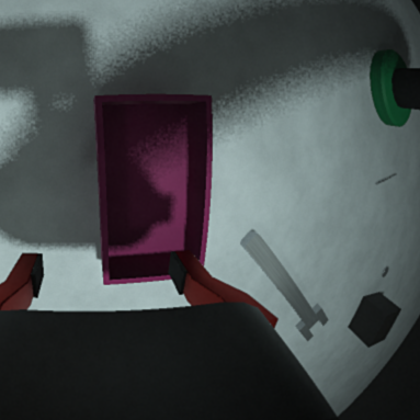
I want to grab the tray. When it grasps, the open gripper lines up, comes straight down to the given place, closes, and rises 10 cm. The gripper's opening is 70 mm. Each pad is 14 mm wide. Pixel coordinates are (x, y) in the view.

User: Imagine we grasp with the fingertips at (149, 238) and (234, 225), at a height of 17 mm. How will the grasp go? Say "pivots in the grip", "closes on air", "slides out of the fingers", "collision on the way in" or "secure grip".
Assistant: secure grip
